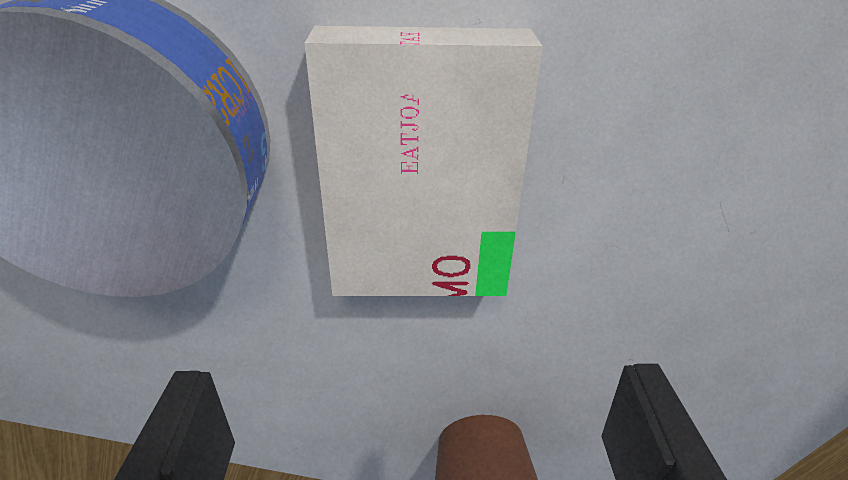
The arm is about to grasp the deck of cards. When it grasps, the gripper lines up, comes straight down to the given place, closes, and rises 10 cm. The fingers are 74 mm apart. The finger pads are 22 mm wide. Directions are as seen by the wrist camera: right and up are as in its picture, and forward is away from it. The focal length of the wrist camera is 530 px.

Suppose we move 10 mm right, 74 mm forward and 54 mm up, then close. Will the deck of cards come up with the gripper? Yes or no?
No

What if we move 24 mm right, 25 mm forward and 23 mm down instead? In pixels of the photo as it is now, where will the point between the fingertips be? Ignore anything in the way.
[521, 468]

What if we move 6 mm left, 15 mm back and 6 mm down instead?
[382, 470]
